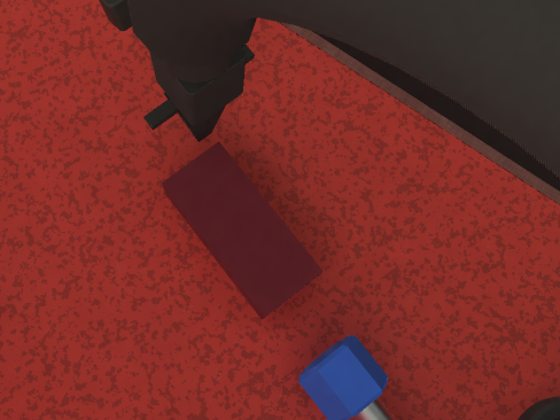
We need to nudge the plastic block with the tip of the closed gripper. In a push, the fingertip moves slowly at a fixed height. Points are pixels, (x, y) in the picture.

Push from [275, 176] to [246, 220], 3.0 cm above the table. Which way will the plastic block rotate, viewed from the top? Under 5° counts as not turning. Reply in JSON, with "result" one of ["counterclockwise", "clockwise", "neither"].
{"result": "neither"}
